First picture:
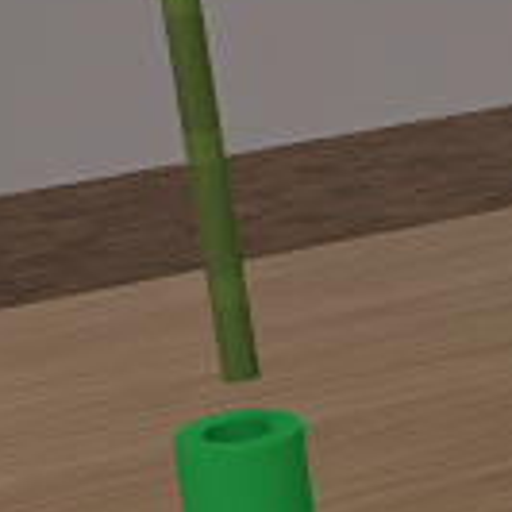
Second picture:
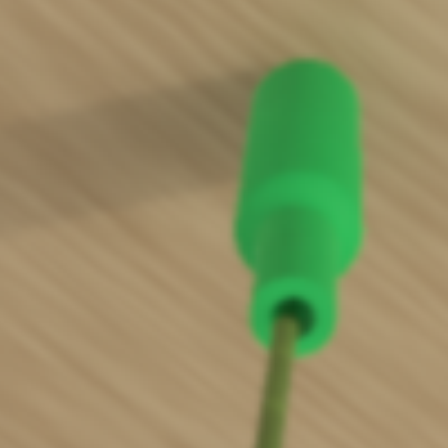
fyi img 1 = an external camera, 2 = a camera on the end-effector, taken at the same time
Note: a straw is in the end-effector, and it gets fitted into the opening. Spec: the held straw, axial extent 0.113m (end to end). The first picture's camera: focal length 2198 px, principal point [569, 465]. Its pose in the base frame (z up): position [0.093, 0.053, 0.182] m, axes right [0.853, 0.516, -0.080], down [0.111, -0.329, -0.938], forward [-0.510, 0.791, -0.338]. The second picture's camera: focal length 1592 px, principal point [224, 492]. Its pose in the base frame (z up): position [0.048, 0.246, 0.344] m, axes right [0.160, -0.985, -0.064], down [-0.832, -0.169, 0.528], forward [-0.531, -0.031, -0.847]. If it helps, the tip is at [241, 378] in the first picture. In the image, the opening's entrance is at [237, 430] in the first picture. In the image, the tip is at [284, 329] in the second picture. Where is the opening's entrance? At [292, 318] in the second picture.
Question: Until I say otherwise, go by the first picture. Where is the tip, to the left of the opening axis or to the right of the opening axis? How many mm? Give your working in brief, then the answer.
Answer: Tip at [241, 378], opening at [237, 430]
Gap along the axis ≈ 5.9 mm
Pushed straight in, it lands at [248, 427]
Its miss has a component of 11.4 px to the right
Scale that way ≈ 8.94 px/mm
Offset = 11.4 / 8.94 = 1.3 mm
So: Right, 1.3 mm

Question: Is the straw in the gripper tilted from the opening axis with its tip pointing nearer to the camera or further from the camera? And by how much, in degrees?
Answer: Nearer, 3°

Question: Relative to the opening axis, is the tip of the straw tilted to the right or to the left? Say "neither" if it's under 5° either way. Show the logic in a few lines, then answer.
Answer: Tip at [241, 378]
30 mm back along its center line: [198, 111]
If it were straight, that would be at [205, 113]
The difference has a component of 6.3 px to the left
At about 9.36 px/mm, that's 6.3 / 9.36 = 0.7 mm
Its rear end leans asin(0.7 / 30) = 1° that way, so its tip points to the right
So: neither

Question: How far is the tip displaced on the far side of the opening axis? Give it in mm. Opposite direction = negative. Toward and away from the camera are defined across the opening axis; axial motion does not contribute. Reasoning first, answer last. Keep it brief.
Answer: The first picture: tip at [241, 378], opening at [237, 430]
The second picture: tip at [284, 329], opening at [292, 318]
Let g be the gap along the axis, d the offset away from the first picture's camera, and s the offset to the right in the first picture
s ≈ 1.3 mm
In the first picture it looks 5.8 mm out along the axis: 0.95 g + 0.31 d = 5.8
In the second picture it looks -1.2 mm across the axis (right is positive): -0.83 d - 0.56 s = -1.2
Solving: g = 5.9 mm, d = 0.6 mm
So: 0.6
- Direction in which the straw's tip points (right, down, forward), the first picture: [0.11, 0.95, 0.29]
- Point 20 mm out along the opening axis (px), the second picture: [289, 374]
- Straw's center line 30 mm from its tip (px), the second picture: [271, 428]
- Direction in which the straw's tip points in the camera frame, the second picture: [0.10, -0.57, 0.82]
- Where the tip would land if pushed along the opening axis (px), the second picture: [285, 314]
